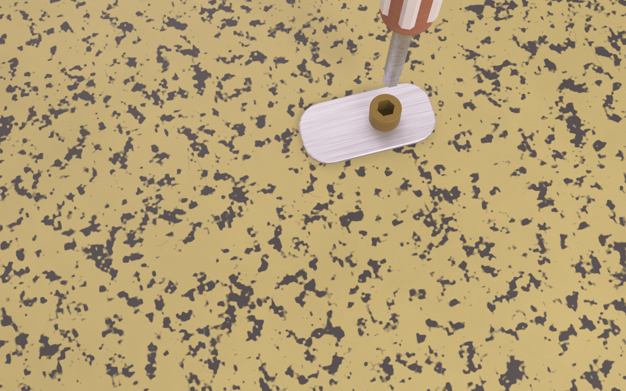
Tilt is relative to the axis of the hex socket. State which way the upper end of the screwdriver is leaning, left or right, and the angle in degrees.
Right, 2 degrees

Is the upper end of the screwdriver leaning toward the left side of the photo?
No

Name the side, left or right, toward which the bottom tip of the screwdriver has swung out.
left

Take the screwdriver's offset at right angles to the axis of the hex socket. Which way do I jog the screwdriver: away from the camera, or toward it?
toward

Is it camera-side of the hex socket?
No.

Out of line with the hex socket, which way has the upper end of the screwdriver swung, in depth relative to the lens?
Toward the lens

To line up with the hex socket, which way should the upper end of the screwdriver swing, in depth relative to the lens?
Away from the lens
